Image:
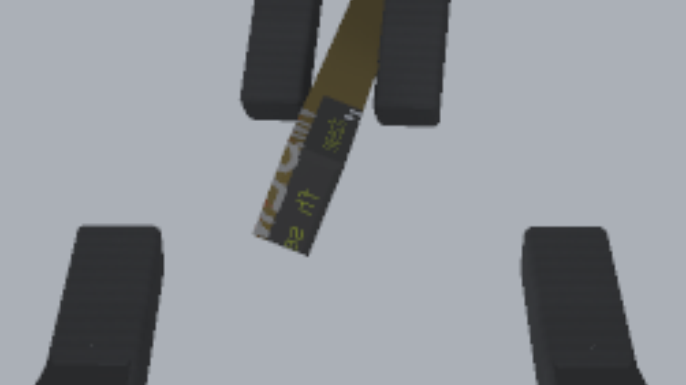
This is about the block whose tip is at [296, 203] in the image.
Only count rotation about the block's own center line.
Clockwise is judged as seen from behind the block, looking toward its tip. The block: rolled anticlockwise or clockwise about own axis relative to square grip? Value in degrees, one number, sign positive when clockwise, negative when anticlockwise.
-21
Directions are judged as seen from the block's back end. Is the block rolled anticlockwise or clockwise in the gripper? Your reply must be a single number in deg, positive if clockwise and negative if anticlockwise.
-21
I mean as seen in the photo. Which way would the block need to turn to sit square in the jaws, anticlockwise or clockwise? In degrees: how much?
21° anticlockwise
